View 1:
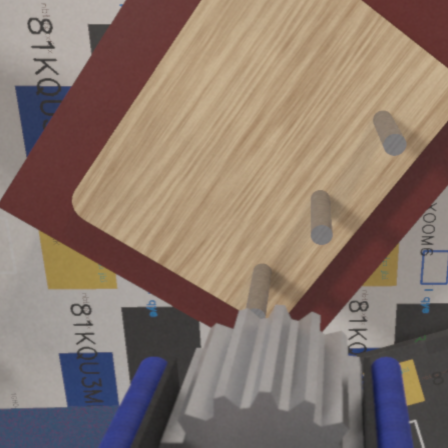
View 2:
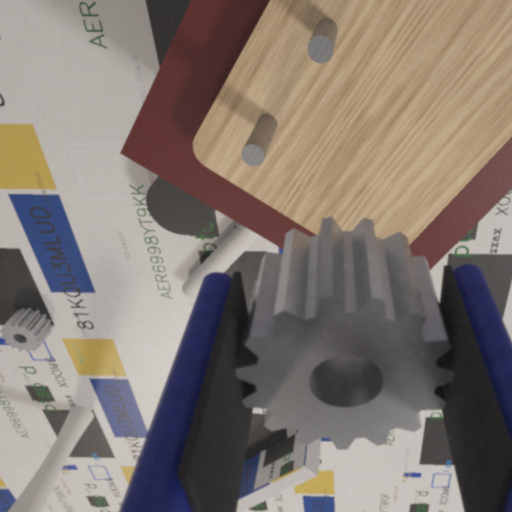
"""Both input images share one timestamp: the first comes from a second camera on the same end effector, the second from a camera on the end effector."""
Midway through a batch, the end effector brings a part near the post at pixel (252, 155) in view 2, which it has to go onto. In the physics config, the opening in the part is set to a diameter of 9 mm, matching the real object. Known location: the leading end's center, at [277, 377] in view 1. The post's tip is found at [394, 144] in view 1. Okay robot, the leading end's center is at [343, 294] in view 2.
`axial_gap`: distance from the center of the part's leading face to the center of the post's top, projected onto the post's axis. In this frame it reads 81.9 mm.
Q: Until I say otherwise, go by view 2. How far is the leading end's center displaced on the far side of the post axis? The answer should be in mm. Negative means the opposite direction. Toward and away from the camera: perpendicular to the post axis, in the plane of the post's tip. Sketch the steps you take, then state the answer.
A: View 2: leading end at [343, 294], post at [252, 155]
View 1: leading end at [277, 377], post at [394, 144]
Let g be the gap along the axis, d the offset away from view 2's camera, and s the offset to the right in view 2
s ≈ 24.4 mm
In view 2 it looks 12.1 mm out along the axis: 0.42 g + 0.89 d - 0.17 s = 12.1
In view 1 it looks 24.5 mm out along the axis: 0.34 g - 0.66 d - 0.68 s = 24.5
Solving: g = 81.6 mm, d = -20.2 mm
So: -20.2
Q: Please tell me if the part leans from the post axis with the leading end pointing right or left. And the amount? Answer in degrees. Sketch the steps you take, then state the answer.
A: Leading end at [343, 294]
10 mm back along its center line: [345, 340]
If it were straight, that would be at [341, 340]
The difference has a component of 3.5 px right
At about 7.47 px/mm, that's 3.5 / 7.47 = 0.5 mm
Its tail end leans asin(0.5 / 10) = 3° that way, so its leading end points left
So: Left, 3°
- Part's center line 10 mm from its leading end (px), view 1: [269, 430]
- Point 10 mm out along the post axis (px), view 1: [400, 155]
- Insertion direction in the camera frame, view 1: [-0.06, -0.31, 0.95]
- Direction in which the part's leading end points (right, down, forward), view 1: [-0.01, -0.31, 0.95]
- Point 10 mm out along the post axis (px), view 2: [246, 169]
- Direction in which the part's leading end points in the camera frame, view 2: [-0.03, -0.58, 0.82]
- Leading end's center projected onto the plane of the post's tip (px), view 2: [352, 116]
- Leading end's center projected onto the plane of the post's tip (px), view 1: [293, 182]
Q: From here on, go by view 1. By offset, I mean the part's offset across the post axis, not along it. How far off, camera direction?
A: 6.2 mm too far from the camera.
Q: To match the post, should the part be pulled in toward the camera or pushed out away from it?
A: Pulled in
